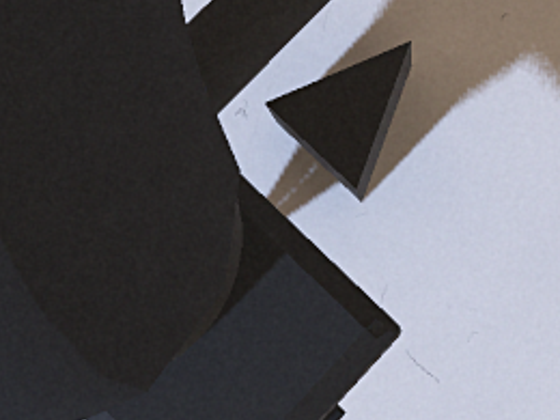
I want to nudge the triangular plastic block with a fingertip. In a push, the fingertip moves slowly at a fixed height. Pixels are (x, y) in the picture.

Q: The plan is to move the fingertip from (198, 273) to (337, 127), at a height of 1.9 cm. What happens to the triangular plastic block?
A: It slides along with almost no turn.
